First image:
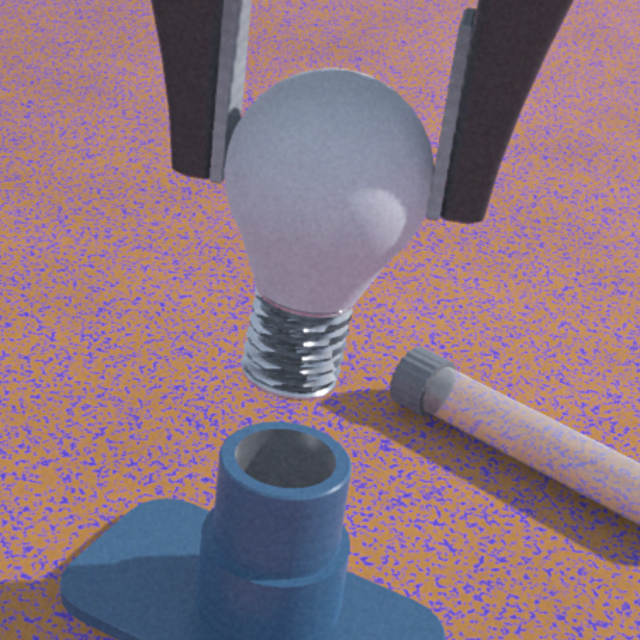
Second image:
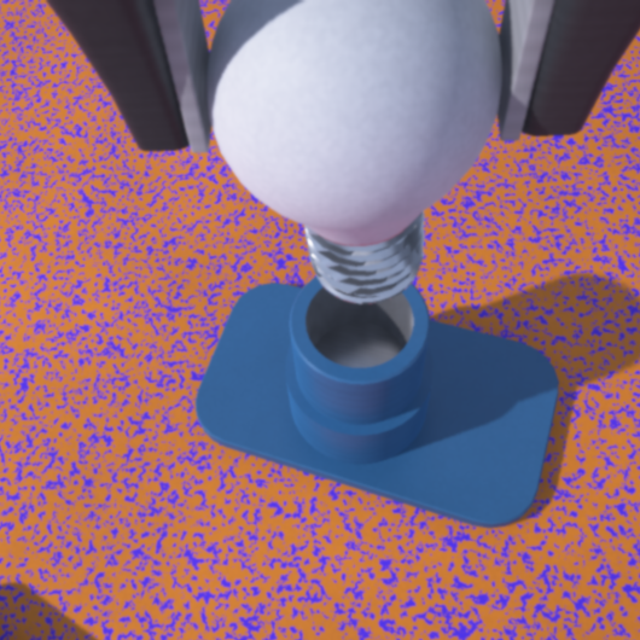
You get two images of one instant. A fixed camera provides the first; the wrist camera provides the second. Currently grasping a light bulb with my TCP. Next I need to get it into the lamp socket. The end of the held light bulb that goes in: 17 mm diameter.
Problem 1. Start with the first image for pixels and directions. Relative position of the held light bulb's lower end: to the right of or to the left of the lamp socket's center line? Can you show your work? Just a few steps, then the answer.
Leading end at (288, 376), lamp socket at (285, 457)
Gap along the axis ≈ 17.5 mm
Pushed straight in, it lands at (278, 459)
Its miss has a component of 6.8 px to the left
Scale that way ≈ 5.63 px/mm
Offset = 6.8 / 5.63 = 1.2 mm
Answer: left
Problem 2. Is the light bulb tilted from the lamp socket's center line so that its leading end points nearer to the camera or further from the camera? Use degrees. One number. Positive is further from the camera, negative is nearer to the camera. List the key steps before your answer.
If it were straight, the light bulb would be seen about 59° from end-on
It's seen about 60° from end-on
Its tail end leans 60 - 59 = 1° further from the camera, so its leading end points nearer to the camera
Answer: -1
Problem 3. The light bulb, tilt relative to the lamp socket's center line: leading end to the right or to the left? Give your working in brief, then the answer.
Leading end at (288, 376)
50 mm back along its center line: (344, 94)
If it were straight, that would be at (322, 93)
The difference has a component of 22.4 px to the right
At about 6.65 px/mm, that's 22.4 / 6.65 = 3.4 mm
Its tail end leans asin(3.4 / 50) = 4° that way, so its leading end points to the left
Answer: left
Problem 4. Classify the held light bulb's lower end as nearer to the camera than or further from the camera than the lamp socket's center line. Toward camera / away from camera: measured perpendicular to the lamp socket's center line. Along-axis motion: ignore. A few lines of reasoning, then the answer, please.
The first image: leading end at (288, 376), lamp socket at (285, 457)
The second image: leading end at (366, 258), lamp socket at (358, 319)
Let g be the gap along the axis, d the offset away from the first image's camera, and s the offset to the right in the first image
s ≈ -1.2 mm
In the first image it looks 13.8 mm out along the axis: 0.82 g + 0.57 d = 13.8
In the second image it looks 9.4 mm out along the axis: 0.49 g - 0.86 d - 0.13 s = 9.4
Solving: g = 17.4 mm, d = -0.8 mm
Answer: nearer
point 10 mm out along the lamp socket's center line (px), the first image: (291, 410)
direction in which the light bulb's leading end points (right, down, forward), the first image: [-0.15, 0.86, 0.49]
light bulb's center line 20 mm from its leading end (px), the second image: (359, 177)
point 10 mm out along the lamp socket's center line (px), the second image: (359, 289)
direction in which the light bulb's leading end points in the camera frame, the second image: [0.20, 0.46, 0.87]
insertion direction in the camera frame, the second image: [0.14, 0.49, 0.86]
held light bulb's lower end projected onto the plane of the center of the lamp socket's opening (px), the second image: (365, 315)
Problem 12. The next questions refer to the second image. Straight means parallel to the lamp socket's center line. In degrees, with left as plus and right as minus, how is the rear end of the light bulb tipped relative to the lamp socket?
+4°
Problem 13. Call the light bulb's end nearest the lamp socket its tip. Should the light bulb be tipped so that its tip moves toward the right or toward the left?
Its tip should move toward the left.
